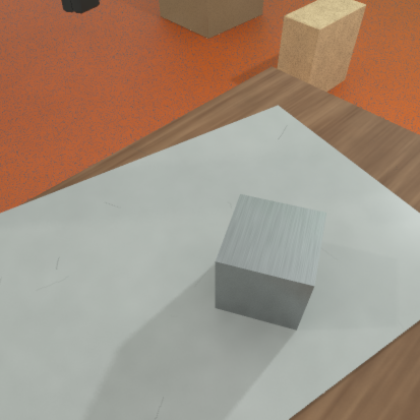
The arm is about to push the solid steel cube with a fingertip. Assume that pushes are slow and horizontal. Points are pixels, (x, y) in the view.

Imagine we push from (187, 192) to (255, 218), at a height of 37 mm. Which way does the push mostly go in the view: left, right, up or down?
right

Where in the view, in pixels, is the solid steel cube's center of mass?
(268, 262)

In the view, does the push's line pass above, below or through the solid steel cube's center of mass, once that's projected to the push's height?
Above it

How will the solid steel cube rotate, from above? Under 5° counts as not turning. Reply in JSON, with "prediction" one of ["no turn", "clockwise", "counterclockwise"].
{"prediction": "clockwise"}
